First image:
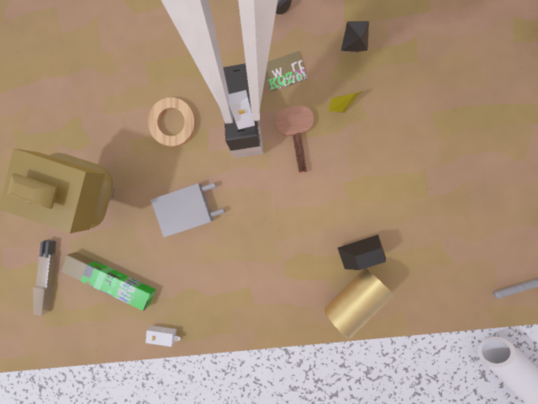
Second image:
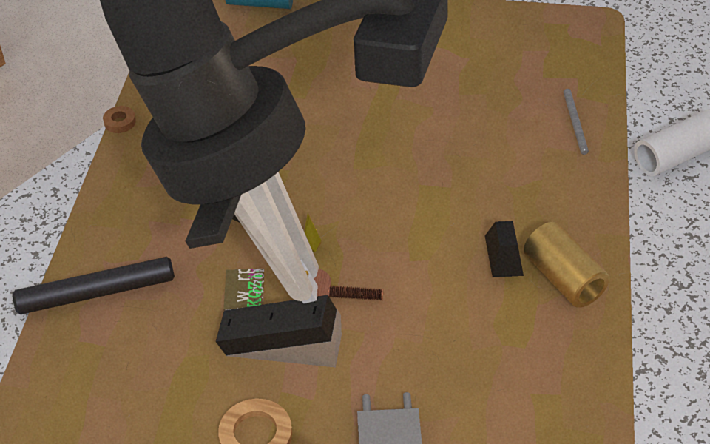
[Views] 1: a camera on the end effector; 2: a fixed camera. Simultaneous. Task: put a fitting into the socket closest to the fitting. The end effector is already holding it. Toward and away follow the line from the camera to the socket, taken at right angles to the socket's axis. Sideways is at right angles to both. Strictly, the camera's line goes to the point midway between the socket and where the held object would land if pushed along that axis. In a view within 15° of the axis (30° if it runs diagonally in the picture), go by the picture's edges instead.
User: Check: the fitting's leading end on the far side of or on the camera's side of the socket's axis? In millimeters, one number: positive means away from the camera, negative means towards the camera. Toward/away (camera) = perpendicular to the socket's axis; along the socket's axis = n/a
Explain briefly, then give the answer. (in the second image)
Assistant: The second image: tip at (314, 301), socket at (314, 310)
The first image: tip at (247, 127), socket at (241, 130)
Let g be the gap along the axis, d the offset away from the second image's camera, and s the offset to the right in the second image
s ≈ 2.9 mm
In the second image it looks 4.3 mm out along the axis: 0.73 g + 0.68 d = 4.3
In the first image it looks 4.7 mm across the axis (right is positive): 0.94 d + 0.34 s = 4.7
Solving: g = 2.2 mm, d = 4.0 mm
=> +4.0
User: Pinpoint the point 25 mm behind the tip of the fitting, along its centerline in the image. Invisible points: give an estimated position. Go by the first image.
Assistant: (239, 103)
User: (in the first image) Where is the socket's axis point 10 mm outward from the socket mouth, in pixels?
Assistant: (238, 121)
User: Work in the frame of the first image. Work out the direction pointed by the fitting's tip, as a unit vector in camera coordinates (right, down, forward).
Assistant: [0.11, 0.31, 0.95]
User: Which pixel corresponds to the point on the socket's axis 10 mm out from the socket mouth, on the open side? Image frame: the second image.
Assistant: (307, 299)
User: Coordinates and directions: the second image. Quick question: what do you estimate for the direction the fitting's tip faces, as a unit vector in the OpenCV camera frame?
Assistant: [0.37, 0.67, 0.65]
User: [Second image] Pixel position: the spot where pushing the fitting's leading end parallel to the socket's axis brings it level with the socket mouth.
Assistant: (316, 303)
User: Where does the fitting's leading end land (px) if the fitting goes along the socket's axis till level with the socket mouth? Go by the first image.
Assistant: (247, 129)
